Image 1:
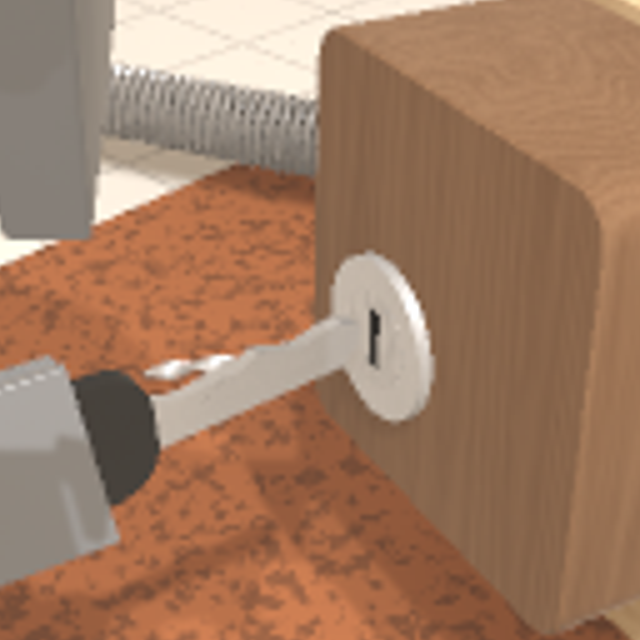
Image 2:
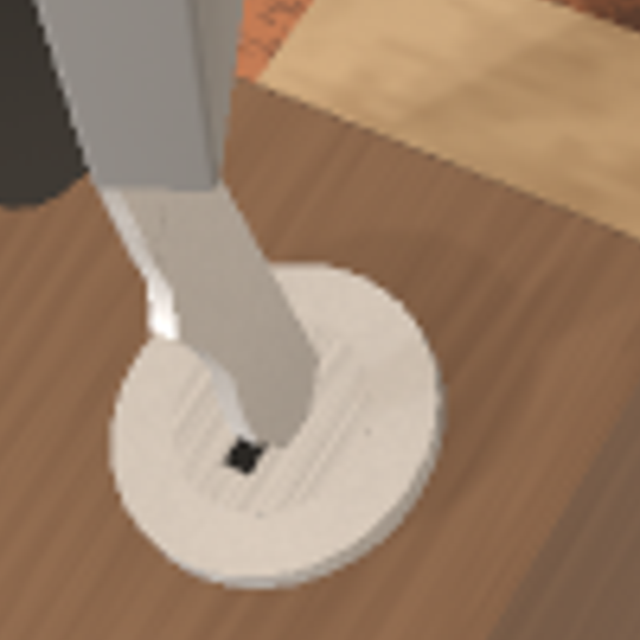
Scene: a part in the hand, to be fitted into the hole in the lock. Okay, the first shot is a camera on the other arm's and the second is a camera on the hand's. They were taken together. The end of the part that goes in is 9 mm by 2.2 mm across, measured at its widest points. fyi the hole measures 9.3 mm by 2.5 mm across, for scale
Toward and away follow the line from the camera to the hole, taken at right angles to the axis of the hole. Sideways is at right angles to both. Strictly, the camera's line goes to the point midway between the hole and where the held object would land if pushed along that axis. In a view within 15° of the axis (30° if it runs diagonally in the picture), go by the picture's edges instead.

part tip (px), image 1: [355, 329]
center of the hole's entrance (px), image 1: [374, 339]
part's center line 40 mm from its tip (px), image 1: [106, 439]
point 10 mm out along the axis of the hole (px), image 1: [313, 356]
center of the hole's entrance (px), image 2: [270, 415]
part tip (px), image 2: [284, 427]
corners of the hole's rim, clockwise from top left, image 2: [291, 355], [319, 368], [249, 477], [221, 463]
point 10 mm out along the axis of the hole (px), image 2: [221, 351]
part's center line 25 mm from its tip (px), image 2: [154, 208]
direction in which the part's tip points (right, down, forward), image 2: [0.19, 0.61, 0.77]
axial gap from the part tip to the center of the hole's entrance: 0.0017 m
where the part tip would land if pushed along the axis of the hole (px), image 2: [292, 437]
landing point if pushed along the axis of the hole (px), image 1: [365, 326]
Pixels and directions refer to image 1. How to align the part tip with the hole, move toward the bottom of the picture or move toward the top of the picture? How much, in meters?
down, 0.0020 m
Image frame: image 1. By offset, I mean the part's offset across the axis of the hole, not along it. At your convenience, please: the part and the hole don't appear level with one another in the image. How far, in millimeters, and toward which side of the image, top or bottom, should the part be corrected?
Toward the bottom, 2.0 mm
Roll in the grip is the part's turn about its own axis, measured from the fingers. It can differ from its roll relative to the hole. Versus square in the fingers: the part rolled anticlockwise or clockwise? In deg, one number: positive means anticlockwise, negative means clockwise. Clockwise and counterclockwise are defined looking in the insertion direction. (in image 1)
-31.6
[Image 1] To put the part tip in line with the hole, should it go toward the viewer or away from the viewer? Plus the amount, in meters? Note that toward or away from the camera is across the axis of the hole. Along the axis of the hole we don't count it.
toward, 0.0016 m
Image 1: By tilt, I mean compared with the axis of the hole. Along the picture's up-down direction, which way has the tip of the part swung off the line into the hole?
Upward
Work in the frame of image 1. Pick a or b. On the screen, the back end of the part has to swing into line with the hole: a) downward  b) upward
b
